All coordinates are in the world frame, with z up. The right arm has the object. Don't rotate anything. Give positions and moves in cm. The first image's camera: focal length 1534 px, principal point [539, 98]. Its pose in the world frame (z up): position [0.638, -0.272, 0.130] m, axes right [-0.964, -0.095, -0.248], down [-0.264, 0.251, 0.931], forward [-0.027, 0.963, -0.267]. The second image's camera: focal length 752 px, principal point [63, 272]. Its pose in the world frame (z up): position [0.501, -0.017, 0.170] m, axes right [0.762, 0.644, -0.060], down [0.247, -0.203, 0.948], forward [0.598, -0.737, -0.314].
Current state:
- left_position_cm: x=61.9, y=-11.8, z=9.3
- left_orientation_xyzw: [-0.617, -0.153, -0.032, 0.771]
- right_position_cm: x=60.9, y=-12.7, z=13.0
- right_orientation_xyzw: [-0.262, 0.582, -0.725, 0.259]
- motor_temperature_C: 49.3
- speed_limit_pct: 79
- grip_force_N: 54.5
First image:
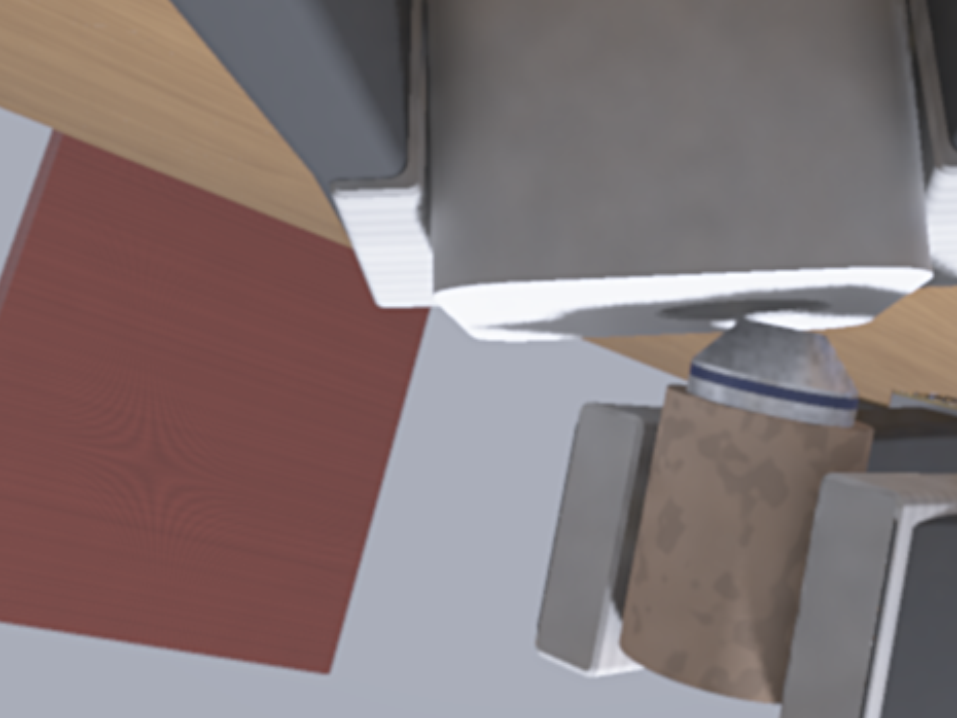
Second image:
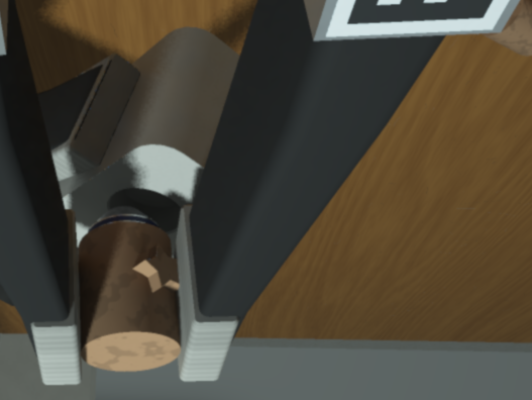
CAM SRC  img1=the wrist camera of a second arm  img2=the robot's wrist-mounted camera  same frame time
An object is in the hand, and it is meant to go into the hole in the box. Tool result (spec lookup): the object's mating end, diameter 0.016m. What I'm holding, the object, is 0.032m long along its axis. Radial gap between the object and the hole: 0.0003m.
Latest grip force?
54.5 N

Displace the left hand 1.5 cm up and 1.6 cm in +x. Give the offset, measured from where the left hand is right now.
x=1.6, y=0.0, z=1.5

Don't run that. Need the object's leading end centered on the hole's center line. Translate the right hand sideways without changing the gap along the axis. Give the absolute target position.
x=61.2, y=-12.4, z=13.1
